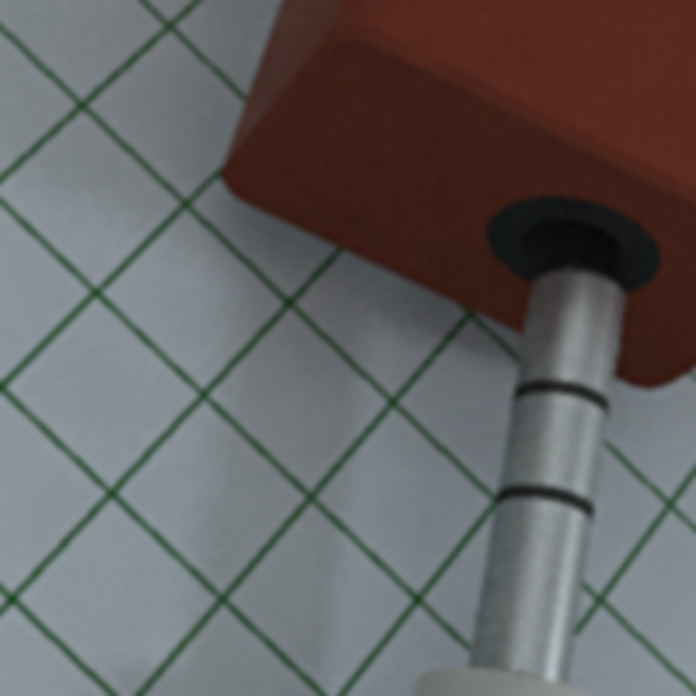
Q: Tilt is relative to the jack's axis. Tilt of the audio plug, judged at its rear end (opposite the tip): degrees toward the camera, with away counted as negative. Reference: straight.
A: -5°

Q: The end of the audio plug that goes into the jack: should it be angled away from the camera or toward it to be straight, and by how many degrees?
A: Away from the camera, 5°

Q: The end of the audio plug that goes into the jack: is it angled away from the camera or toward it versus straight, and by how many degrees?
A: Toward the camera, 5°

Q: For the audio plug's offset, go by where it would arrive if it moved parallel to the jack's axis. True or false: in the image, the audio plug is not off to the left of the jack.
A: True

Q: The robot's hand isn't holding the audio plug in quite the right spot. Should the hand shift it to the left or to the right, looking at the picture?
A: It should shift it to the left.

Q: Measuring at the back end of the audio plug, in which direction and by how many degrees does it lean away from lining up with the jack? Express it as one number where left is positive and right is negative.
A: -4°

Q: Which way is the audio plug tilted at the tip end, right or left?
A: Left

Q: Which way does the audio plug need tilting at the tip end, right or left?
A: Right

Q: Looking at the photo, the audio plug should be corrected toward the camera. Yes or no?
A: Yes
